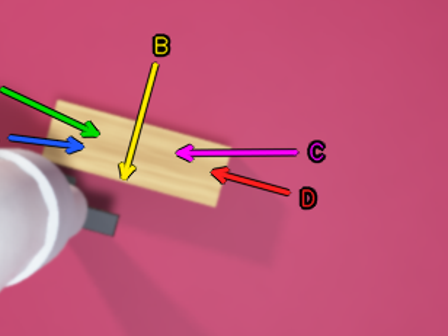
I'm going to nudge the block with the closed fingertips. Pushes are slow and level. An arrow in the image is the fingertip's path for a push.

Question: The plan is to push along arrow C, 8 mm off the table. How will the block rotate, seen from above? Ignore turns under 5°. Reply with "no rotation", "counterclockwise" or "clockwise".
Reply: no rotation
